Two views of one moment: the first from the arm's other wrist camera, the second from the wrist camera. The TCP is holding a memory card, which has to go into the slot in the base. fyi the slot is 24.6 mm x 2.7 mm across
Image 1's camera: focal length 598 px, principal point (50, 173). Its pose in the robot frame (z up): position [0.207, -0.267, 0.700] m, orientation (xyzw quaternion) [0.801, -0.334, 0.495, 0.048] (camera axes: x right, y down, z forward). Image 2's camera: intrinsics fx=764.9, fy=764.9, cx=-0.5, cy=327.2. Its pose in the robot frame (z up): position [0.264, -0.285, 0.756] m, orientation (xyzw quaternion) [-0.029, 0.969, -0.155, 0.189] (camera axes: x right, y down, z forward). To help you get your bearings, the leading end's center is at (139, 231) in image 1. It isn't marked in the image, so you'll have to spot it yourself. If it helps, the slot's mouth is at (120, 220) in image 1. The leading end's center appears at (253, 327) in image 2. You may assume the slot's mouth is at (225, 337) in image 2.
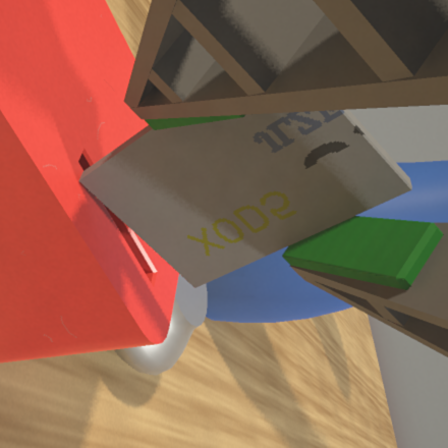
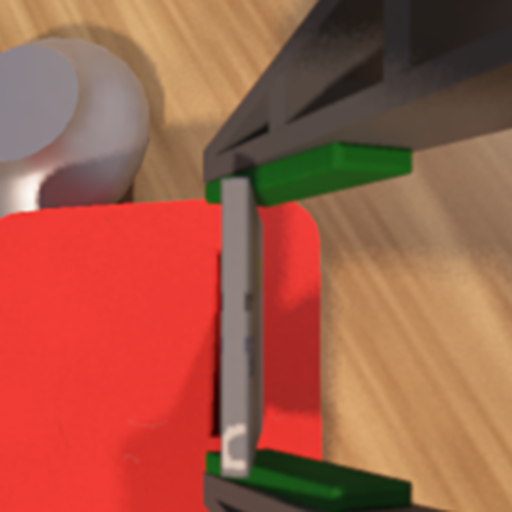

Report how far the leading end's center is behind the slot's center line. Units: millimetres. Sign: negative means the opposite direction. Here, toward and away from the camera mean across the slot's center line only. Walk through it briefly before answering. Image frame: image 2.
Image 2: leading end at (253, 327), slot at (225, 337)
Image 1: leading end at (139, 231), slot at (120, 220)
Let g be the gap along the axis, d the offset away from image 2's camera, and s the offset to the right in image 2
s ≈ 3.6 mm
In image 2 it looks 0.2 mm out along the axis: 0.31 g + 0.95 d - 0.05 s = 0.2
In image 1 it looks 2.2 mm out along the axis: 0.9 g + 0.33 d - 0.27 s = 2.2
Solving: g = 3.8 mm, d = -0.9 mm
Answer: -0.9

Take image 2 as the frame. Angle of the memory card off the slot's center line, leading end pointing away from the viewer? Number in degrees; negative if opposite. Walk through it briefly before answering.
Leading end at (253, 327)
30 mm back along its center line: (235, 327)
If it were straight, that would be at (230, 217)
The difference has a component of 101.0 px toward the viewer
At about 11.02 px/mm, that's 101.0 / 11.02 = 9.2 mm
Its rear end leans asin(9.2 / 30) = 18° that way, so its leading end points away from the viewer
Answer: +18

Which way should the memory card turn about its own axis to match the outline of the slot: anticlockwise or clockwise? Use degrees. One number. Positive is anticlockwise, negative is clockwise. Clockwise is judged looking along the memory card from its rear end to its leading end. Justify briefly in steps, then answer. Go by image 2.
Across its leading end, its midline runs from (253, 428) to (253, 227)
Matched to the slot, that would run from (253, 428) to (253, 227)
So it's rolled about 0°
Answer: 0

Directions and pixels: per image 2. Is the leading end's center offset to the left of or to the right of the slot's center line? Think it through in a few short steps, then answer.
Leading end at (253, 327), slot at (225, 337)
Gap along the axis ≈ 3.8 mm
Pushed straight in, it lands at (256, 337)
Its miss has a component of 29.8 px to the right
Scale that way ≈ 8.39 px/mm
Offset = 29.8 / 8.39 = 3.6 mm
Answer: Right
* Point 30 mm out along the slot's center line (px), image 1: (331, 170)
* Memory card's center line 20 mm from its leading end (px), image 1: (256, 164)
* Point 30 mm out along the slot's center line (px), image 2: (192, 238)
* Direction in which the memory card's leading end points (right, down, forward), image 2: [0.36, 0.00, 0.93]
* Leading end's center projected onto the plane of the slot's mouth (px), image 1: (115, 237)

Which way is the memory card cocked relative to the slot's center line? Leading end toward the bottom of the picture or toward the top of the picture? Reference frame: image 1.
Down
